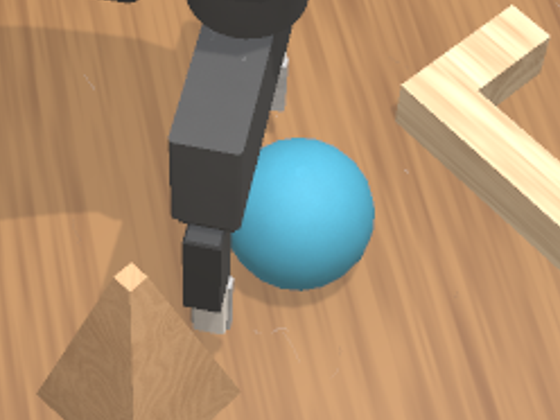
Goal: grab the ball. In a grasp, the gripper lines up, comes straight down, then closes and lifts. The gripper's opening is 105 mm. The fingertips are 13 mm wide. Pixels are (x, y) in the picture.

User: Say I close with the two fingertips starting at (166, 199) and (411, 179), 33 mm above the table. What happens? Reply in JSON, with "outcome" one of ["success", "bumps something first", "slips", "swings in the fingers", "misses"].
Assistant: {"outcome": "success"}
